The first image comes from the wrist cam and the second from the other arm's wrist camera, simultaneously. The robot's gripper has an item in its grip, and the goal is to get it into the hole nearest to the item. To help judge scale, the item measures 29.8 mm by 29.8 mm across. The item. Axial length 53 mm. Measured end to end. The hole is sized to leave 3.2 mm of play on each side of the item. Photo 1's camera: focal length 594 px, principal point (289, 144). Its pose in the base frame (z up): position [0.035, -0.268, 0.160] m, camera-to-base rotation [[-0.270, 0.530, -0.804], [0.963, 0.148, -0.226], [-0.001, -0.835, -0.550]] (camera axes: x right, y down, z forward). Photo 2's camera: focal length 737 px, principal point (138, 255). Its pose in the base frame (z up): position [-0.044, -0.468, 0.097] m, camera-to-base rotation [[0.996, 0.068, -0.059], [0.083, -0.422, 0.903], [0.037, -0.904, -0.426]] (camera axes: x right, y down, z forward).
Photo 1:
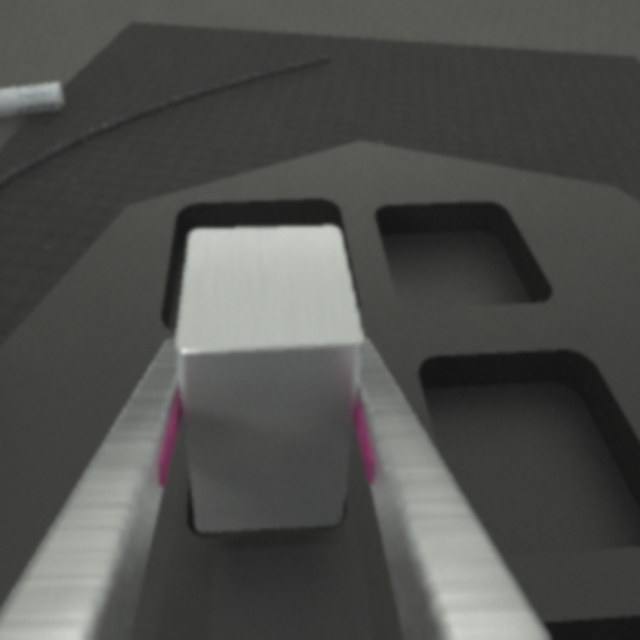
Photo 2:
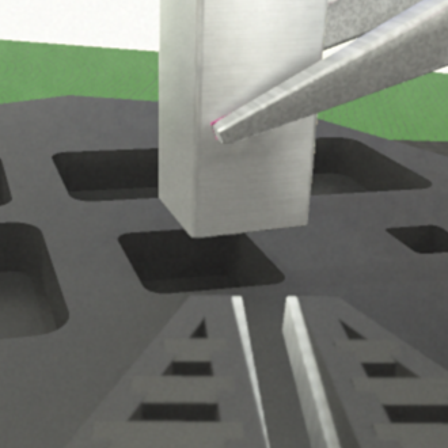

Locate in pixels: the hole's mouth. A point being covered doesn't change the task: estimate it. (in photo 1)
(265, 453)
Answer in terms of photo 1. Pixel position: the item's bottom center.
(267, 458)
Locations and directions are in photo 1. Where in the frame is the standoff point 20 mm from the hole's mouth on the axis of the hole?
(263, 404)
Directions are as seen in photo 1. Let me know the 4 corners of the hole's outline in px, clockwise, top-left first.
(196, 391), (330, 383), (349, 528), (184, 539)
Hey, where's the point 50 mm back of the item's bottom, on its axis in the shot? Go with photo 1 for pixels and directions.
(267, 294)
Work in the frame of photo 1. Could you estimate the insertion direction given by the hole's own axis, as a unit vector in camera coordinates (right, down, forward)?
[0.00, 0.84, 0.55]
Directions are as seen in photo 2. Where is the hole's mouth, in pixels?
(197, 256)
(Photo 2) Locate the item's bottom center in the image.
(229, 210)
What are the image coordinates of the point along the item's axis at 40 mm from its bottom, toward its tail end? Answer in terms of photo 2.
(236, 49)
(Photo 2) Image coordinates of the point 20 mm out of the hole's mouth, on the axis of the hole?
(203, 183)
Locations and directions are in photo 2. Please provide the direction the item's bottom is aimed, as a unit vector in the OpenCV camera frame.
[0.01, 0.91, 0.42]
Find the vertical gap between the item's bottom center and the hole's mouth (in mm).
12.0 mm
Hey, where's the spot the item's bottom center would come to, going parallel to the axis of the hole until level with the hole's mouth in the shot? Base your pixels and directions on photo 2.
(225, 253)
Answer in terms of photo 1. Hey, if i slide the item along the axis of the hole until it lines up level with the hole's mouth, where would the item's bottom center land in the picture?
(268, 486)
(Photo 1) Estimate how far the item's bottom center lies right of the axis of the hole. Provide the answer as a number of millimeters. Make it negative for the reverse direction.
0.4
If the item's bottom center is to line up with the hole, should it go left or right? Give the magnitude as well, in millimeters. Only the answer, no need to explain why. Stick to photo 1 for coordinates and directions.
left, 0.4 mm
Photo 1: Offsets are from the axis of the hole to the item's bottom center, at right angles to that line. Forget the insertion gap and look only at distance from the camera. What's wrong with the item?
Too close to the camera.
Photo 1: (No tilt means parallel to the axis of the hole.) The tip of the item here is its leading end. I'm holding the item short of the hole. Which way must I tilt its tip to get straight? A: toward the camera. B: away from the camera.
B
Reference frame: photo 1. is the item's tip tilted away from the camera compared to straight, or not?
no
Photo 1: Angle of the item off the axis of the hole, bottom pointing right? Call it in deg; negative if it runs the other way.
-1
